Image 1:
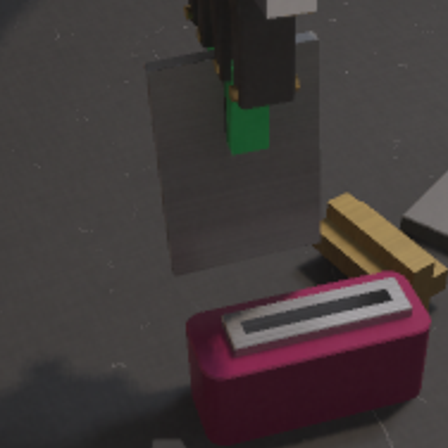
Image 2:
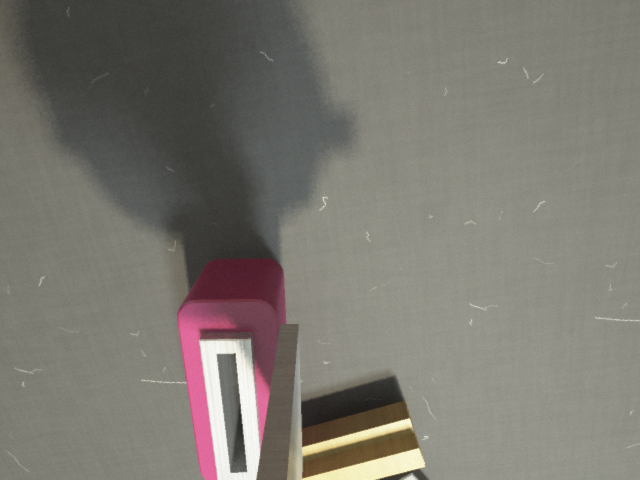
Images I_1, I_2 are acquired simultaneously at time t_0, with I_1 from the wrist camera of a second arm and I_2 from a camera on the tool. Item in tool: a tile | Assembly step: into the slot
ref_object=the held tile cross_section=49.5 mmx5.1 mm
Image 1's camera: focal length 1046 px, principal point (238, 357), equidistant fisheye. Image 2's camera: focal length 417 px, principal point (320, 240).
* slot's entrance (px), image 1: (317, 310)
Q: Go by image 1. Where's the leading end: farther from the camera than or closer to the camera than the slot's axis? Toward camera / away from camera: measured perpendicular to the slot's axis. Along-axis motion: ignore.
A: farther
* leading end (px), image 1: (246, 254)
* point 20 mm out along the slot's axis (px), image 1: (319, 264)
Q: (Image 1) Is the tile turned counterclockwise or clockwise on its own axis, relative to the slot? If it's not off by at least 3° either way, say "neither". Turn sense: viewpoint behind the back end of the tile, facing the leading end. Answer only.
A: neither
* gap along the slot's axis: 11 mm
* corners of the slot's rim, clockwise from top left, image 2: (216, 353), (235, 353), (247, 472), (230, 472)
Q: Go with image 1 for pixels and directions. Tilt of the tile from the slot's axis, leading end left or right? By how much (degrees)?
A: right, 1°
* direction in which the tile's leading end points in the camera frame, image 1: [0.06, 0.68, 0.73]
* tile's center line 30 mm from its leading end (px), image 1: (241, 182)
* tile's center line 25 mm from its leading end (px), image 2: (286, 467)
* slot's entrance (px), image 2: (232, 416)
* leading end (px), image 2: (292, 397)
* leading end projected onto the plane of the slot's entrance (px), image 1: (247, 280)
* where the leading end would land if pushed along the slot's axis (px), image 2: (294, 372)
